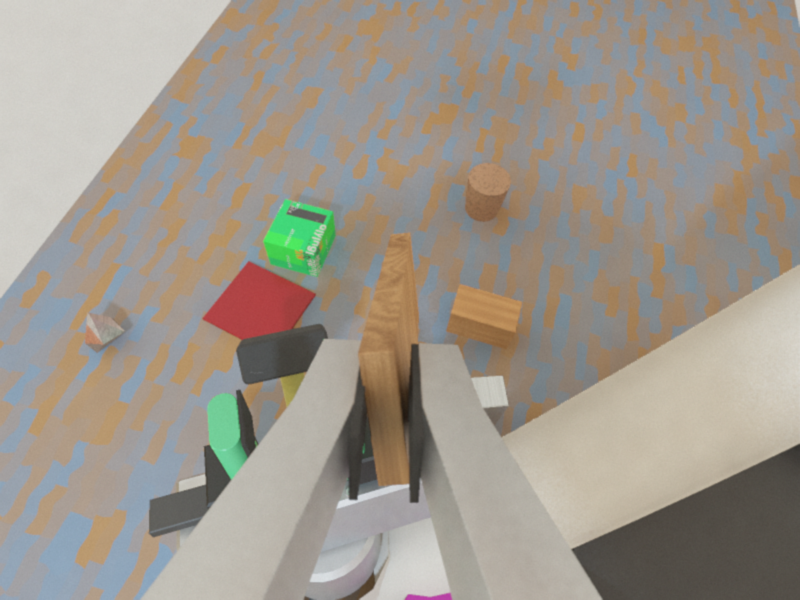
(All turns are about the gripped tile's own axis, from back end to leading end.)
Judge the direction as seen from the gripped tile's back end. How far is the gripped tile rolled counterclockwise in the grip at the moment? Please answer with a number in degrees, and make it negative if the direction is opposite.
9
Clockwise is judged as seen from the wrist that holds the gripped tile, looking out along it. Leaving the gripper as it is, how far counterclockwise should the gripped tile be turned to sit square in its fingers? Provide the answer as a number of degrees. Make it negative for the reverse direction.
-9
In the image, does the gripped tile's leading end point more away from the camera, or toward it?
away
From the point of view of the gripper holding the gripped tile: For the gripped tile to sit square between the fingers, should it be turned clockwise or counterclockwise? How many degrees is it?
clockwise, 9°
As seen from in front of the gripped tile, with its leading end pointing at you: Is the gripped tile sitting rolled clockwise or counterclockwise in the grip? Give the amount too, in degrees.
clockwise, 9°
